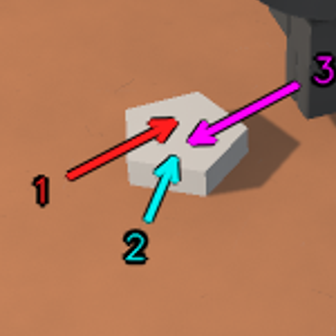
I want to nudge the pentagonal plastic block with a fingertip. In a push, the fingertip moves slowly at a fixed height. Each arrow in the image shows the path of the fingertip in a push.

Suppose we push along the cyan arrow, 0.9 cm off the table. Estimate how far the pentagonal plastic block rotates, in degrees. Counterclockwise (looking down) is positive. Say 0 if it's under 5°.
0
